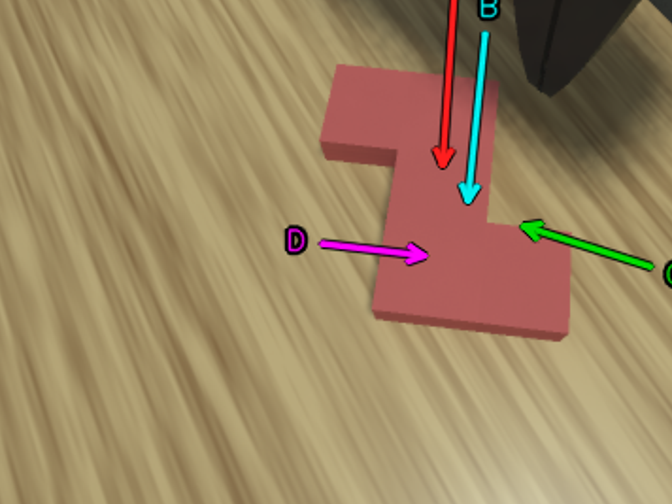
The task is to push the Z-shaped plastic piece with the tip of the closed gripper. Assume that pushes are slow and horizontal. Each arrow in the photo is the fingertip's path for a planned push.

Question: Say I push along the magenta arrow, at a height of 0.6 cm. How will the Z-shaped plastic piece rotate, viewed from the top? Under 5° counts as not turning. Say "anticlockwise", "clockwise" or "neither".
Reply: anticlockwise
